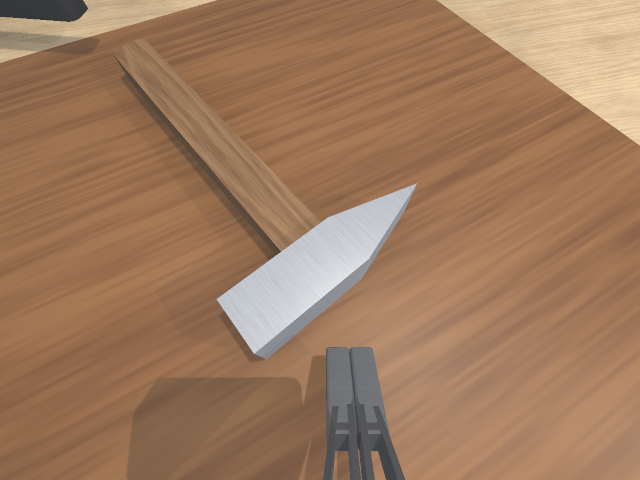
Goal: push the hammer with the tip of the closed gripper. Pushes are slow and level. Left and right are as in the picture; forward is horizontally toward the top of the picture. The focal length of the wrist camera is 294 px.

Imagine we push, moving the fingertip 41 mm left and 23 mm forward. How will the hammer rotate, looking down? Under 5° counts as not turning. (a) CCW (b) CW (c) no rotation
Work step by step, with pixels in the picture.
The push goes from (348, 355) to (249, 298).
In the picture, it goes mostly left.
The center of mass is at (302, 251). Projected to the push's height, it's at (301, 245).
The push's line passes below the center of mass.
Pushing left, below the center of mass, turns it clockwise.
Answer: b

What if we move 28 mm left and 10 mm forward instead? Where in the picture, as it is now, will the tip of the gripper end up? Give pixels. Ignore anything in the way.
(277, 327)

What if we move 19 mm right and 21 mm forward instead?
(391, 300)
